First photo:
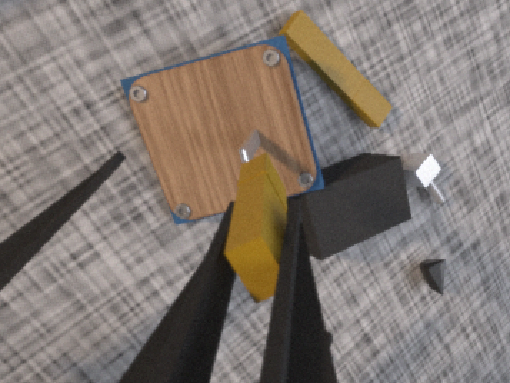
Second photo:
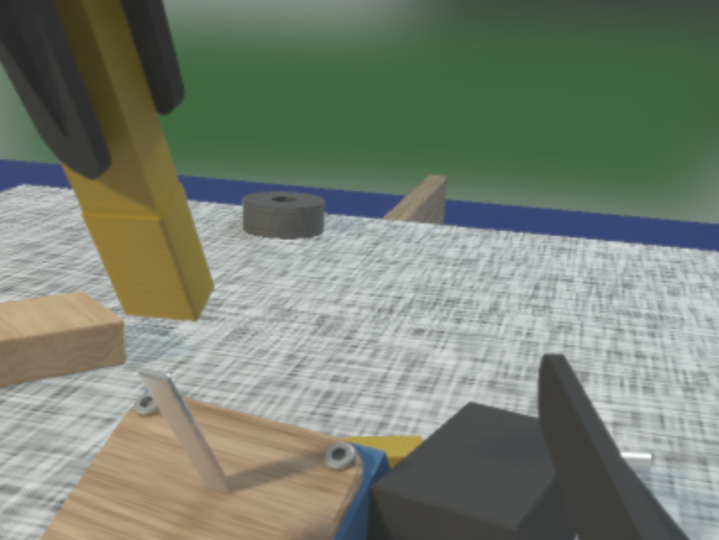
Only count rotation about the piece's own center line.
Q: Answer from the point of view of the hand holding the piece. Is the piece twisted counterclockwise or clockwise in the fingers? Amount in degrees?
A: 23 degrees counterclockwise
